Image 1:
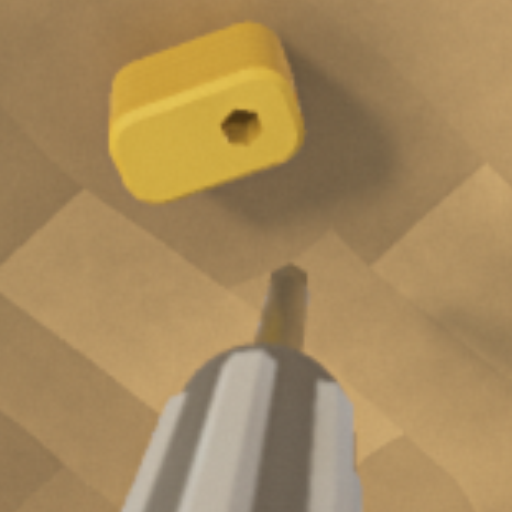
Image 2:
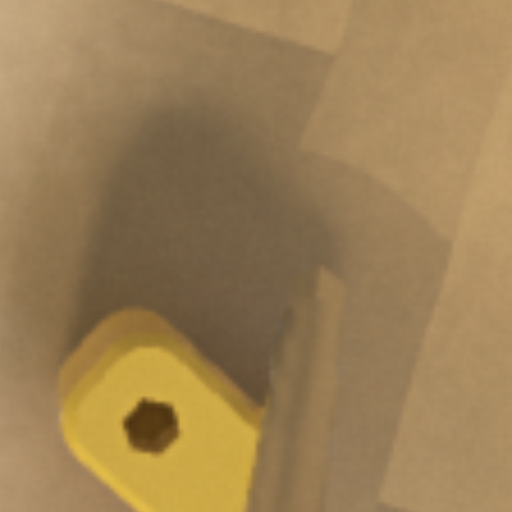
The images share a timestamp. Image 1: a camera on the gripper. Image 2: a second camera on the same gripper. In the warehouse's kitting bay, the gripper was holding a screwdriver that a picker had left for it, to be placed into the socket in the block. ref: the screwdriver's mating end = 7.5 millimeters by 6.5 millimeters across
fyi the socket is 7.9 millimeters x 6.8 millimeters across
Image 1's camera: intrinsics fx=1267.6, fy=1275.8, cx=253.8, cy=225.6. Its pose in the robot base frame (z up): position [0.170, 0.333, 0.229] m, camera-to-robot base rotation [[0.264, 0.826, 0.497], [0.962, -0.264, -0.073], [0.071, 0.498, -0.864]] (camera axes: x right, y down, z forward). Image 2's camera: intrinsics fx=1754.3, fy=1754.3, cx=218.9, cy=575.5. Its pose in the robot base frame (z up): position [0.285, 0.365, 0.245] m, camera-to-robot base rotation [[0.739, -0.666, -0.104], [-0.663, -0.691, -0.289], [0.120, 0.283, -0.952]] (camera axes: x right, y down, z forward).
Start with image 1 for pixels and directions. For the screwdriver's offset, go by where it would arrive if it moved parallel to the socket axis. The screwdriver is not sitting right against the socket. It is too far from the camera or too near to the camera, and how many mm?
Too far from the camera, by 26.3 mm.
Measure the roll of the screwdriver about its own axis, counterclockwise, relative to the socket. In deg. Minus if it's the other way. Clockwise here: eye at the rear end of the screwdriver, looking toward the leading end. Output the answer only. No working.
-21
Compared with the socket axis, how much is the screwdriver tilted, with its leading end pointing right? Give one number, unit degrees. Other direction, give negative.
+5
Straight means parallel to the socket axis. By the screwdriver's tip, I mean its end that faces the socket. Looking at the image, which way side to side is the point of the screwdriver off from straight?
Right
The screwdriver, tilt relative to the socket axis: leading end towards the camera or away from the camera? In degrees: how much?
away, 20 deg
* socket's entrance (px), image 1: (241, 127)
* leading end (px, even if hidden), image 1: (289, 282)
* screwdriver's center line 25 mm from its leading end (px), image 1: (283, 319)
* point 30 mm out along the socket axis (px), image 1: (253, 209)
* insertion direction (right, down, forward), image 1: [-0.07, -0.50, 0.86]
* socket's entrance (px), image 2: (151, 427)
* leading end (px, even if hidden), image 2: (317, 293)
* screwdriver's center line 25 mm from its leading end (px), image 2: (303, 383)
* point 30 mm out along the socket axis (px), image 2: (174, 481)
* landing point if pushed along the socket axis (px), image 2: (301, 281)
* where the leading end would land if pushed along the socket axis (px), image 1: (283, 248)
